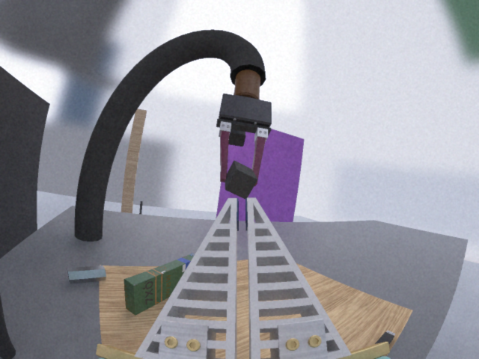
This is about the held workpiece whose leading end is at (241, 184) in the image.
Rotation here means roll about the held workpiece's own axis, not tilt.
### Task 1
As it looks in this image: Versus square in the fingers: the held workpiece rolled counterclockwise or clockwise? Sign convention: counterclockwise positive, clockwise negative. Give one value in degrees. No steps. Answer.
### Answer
-18
